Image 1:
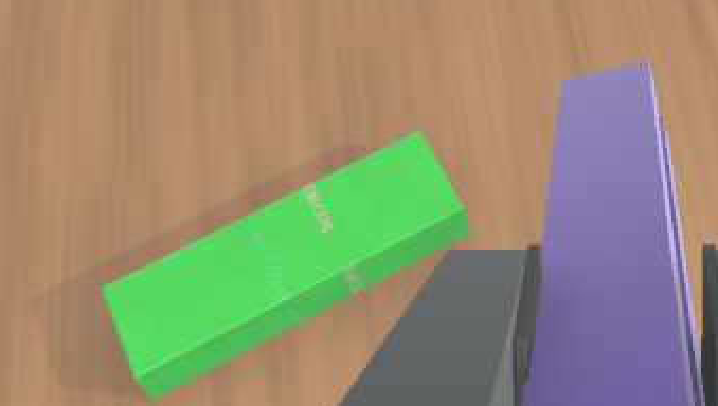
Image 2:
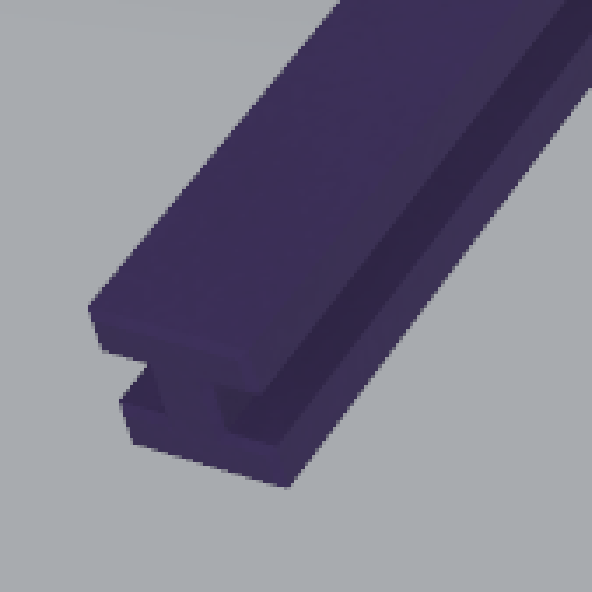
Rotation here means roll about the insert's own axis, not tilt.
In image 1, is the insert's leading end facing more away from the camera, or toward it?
away
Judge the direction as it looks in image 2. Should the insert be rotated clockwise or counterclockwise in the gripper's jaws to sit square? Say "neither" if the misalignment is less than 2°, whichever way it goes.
counterclockwise
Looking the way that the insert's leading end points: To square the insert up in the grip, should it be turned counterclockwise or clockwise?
clockwise
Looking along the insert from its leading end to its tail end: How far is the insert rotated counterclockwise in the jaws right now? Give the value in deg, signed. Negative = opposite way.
-14
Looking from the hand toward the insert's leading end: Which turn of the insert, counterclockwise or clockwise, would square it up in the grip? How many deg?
14° clockwise
